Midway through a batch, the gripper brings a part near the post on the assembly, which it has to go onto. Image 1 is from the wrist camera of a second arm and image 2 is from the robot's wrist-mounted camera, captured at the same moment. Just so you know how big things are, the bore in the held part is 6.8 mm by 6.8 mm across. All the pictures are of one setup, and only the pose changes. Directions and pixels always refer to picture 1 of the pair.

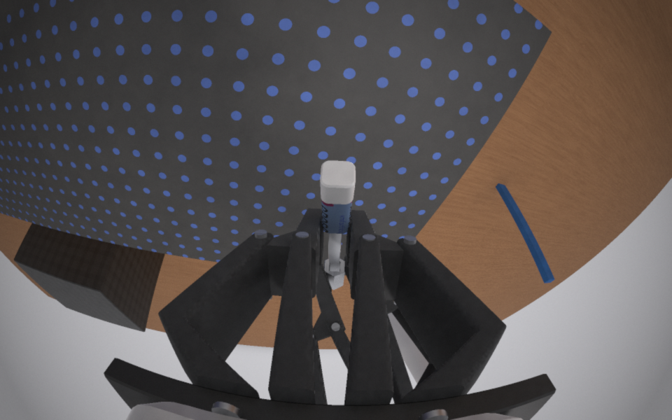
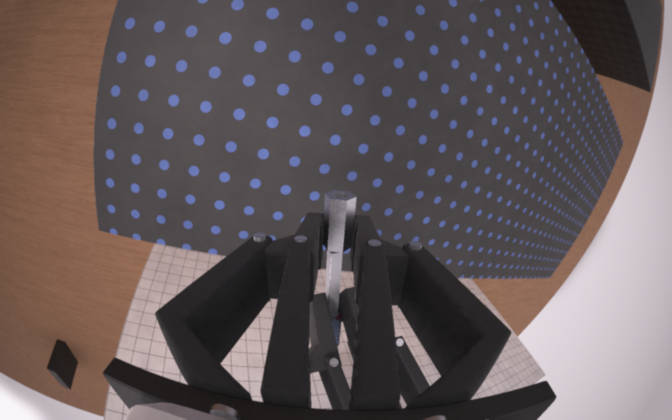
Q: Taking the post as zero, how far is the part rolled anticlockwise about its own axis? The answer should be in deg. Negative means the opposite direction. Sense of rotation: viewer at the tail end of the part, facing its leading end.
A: 1
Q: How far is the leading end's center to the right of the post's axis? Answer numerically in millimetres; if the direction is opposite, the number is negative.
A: 1
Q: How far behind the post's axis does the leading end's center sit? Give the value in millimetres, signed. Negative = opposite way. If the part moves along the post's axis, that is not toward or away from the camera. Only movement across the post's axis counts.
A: -3
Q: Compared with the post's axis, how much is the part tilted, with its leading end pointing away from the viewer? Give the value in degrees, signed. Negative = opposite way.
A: 3
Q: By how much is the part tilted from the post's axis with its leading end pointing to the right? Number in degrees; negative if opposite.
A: -1

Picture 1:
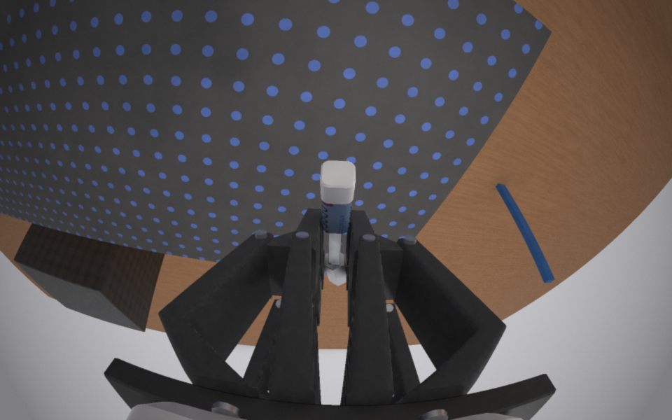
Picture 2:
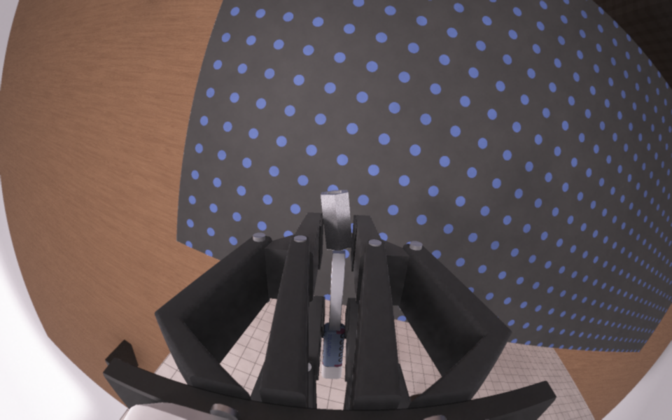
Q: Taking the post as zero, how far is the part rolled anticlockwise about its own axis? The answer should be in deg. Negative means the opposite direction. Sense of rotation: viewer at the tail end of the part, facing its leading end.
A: 2
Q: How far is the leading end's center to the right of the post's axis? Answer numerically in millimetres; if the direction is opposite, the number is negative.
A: 0
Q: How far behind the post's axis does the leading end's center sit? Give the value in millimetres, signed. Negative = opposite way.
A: 0
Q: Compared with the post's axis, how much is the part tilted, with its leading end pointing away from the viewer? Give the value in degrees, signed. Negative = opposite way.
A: 5
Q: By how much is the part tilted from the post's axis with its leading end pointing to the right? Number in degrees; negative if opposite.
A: -8

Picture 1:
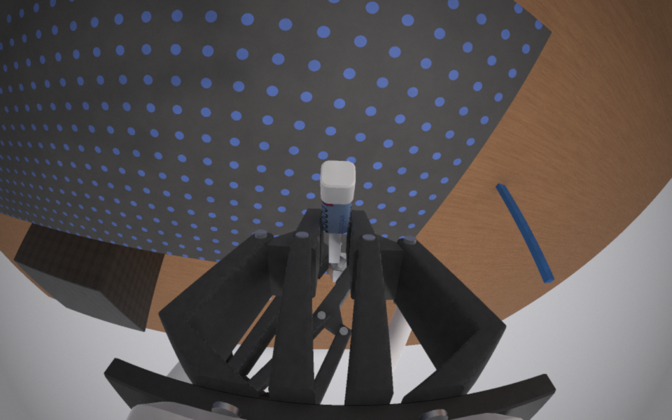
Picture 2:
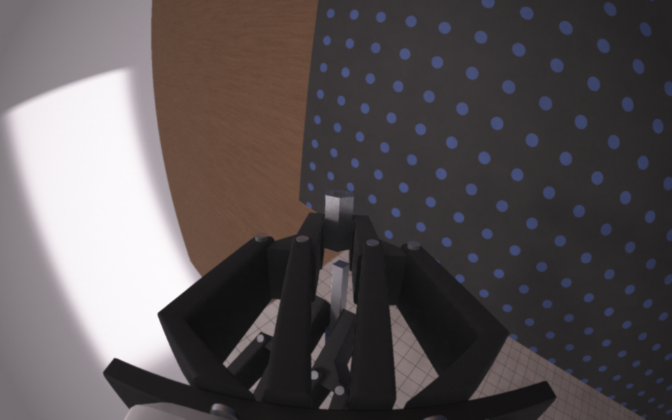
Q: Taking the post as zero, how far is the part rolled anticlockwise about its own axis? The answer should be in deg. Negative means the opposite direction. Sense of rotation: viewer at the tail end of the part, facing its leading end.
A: 34
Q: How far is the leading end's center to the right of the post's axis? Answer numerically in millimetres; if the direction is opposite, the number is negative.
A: 4
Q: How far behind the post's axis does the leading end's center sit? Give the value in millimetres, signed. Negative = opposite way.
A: 1
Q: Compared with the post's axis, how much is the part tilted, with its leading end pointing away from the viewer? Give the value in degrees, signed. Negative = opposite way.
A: 0
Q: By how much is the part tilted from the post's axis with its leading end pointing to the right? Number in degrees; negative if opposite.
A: 0

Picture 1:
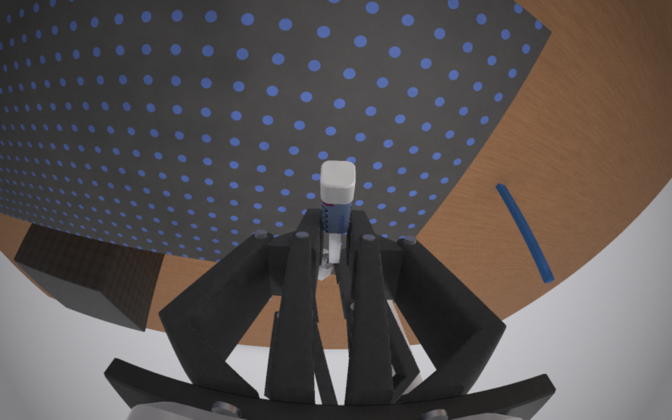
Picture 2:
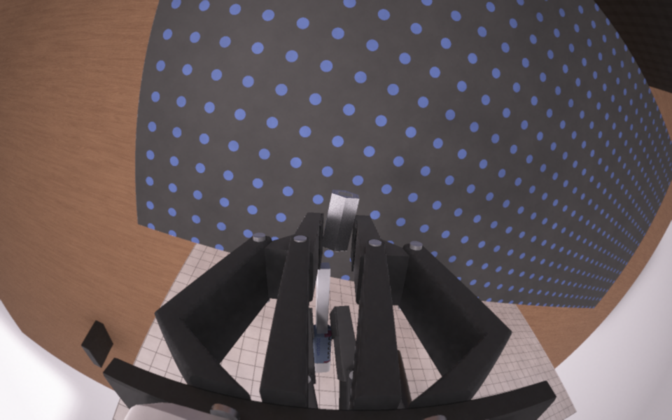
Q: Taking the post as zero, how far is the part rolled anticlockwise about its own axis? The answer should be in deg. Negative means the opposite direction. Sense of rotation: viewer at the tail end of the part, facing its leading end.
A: -10
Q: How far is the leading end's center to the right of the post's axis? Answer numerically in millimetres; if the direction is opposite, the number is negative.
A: -5
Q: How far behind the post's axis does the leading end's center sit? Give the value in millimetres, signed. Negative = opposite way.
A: 3
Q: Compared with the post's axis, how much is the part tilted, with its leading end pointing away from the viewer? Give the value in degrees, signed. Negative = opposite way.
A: 0
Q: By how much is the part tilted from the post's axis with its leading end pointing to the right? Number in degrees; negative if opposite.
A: 9

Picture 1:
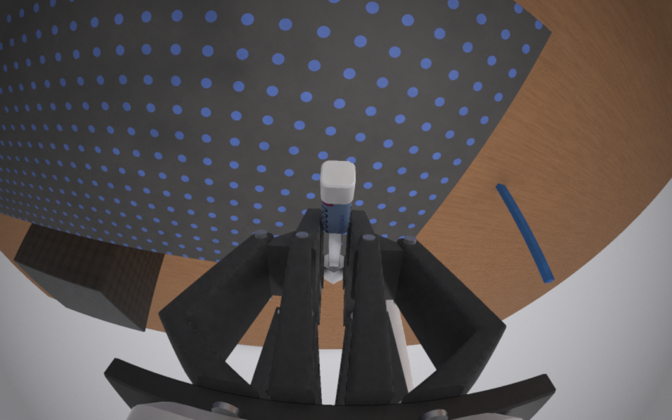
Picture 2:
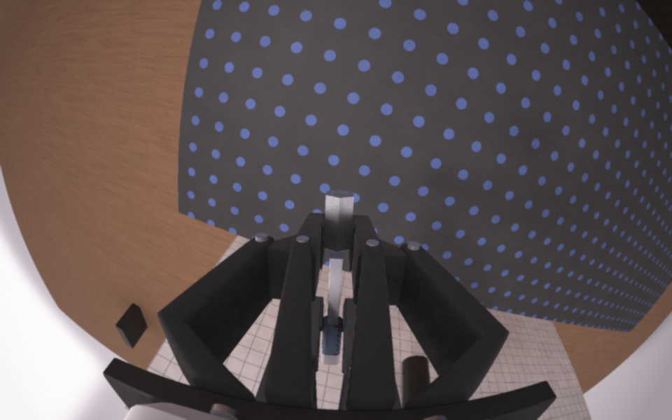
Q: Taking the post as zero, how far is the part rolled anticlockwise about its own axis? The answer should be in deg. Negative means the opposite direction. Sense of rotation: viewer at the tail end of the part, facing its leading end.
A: 0
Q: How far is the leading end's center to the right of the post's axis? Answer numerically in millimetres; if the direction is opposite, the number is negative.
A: 0
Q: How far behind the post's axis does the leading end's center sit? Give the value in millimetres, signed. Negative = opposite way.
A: 0
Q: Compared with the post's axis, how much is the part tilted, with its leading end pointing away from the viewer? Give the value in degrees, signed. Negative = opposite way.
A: 0
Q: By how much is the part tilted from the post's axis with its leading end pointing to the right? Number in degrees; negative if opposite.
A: 0
